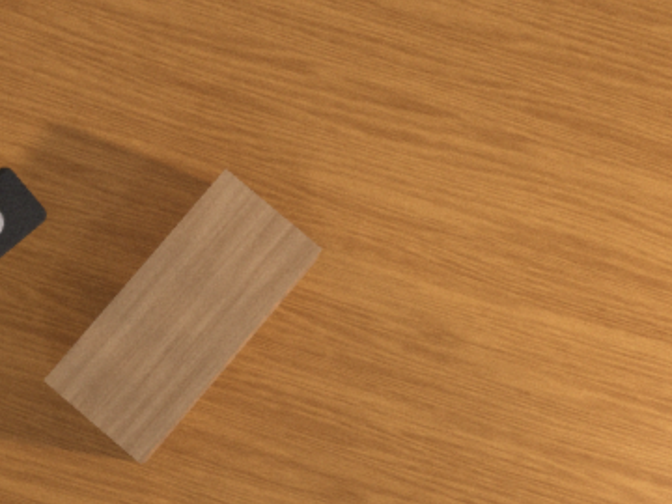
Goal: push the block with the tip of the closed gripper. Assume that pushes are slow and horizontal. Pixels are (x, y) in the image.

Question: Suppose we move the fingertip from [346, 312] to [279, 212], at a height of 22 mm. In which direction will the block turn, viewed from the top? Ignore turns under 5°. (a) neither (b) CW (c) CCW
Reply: c
